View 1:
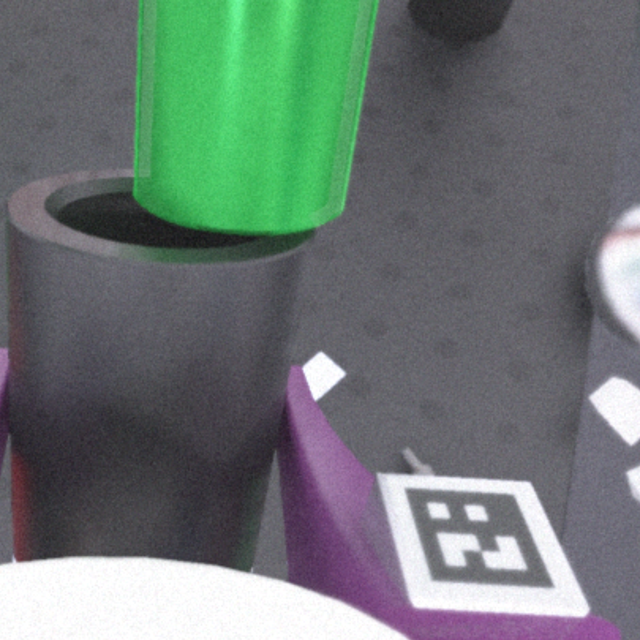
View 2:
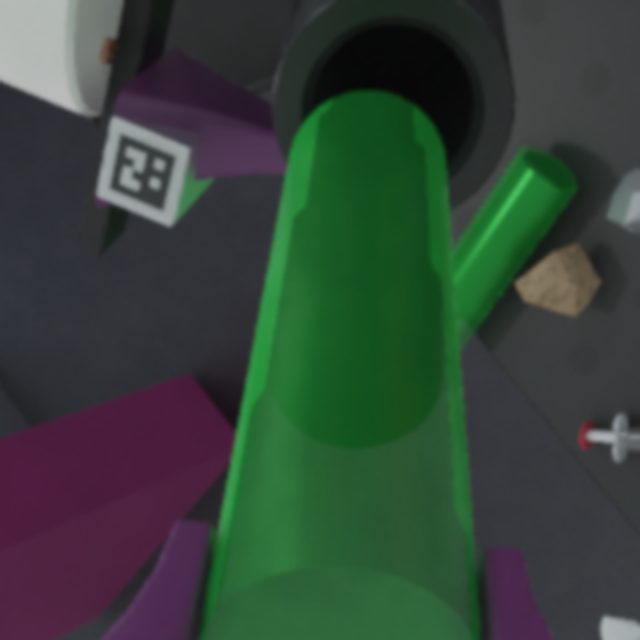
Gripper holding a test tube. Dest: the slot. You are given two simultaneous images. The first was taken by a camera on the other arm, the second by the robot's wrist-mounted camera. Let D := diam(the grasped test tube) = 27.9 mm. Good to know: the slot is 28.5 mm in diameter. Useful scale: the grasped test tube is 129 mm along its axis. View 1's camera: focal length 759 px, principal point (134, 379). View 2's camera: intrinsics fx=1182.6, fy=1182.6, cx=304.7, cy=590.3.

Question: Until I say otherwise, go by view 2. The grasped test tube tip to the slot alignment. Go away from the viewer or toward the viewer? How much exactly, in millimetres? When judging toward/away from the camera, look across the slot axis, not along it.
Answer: 9 mm toward

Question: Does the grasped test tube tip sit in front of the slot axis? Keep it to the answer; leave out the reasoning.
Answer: no

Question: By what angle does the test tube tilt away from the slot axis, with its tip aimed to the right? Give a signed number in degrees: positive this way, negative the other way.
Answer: -1

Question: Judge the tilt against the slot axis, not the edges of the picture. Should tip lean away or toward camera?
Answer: toward
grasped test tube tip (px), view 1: (236, 204)
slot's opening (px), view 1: (160, 208)
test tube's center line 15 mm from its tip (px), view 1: (248, 86)
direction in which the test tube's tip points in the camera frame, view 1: [-0.03, 0.87, 0.49]
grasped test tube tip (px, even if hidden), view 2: (367, 169)
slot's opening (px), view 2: (392, 113)
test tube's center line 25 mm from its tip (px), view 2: (363, 228)
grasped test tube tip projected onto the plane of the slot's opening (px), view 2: (367, 165)
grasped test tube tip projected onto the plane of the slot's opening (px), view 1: (235, 216)
